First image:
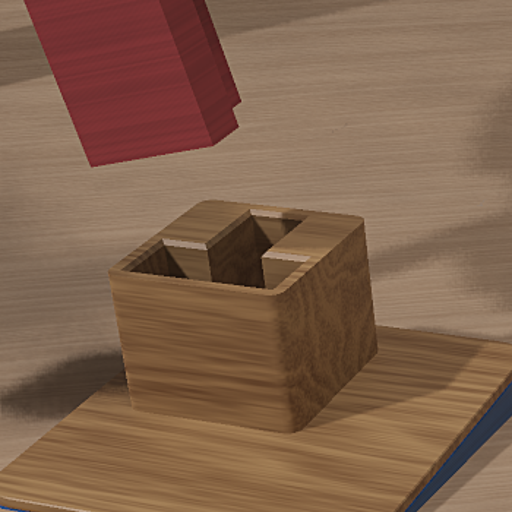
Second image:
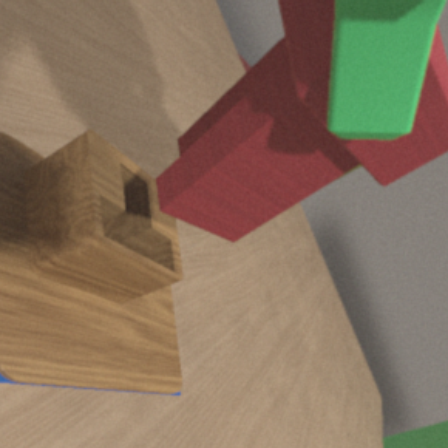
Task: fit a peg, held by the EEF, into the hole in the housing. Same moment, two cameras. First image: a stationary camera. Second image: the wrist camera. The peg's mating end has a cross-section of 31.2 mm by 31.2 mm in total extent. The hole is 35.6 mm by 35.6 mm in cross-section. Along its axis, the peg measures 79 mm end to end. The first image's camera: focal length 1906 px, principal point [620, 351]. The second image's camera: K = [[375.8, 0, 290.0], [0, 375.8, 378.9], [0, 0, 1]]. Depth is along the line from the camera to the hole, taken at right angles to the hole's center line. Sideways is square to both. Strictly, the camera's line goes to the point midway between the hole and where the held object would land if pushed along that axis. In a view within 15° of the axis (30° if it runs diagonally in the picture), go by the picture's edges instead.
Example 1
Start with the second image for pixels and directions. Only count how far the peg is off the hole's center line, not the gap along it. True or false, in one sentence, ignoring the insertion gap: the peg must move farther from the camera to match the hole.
True, it must move farther from the camera.
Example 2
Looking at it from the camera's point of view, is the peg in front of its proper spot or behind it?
front
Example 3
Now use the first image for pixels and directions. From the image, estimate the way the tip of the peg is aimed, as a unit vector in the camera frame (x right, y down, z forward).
[0.26, 0.89, 0.38]
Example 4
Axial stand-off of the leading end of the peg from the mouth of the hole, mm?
28.6 mm
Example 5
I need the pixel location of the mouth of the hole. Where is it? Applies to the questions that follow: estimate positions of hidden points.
[238, 244]
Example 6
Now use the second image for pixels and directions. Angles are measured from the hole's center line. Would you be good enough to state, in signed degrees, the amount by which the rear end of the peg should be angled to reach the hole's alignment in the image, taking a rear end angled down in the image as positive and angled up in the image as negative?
+8.9°
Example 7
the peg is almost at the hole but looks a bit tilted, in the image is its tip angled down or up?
its tip is angled down.
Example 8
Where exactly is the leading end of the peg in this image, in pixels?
[194, 186]
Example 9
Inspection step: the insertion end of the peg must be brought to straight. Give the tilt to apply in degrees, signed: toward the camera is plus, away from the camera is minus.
10.6°
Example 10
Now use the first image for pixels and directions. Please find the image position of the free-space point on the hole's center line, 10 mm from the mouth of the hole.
[233, 203]
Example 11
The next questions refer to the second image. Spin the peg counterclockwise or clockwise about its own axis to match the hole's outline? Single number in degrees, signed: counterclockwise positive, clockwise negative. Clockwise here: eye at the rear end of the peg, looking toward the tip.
-1.1
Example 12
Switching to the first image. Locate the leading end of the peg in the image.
[188, 130]
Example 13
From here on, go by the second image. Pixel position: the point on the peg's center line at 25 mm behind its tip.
[246, 144]
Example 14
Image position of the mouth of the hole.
[140, 212]
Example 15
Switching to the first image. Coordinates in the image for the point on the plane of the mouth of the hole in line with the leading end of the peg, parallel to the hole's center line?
[207, 251]
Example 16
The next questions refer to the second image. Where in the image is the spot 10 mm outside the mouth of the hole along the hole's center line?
[161, 202]
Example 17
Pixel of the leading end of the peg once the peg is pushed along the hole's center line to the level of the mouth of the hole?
[131, 218]
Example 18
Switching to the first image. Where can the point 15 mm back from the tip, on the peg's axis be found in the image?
[163, 64]
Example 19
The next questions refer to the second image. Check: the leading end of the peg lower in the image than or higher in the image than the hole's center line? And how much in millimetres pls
0.2 mm lower
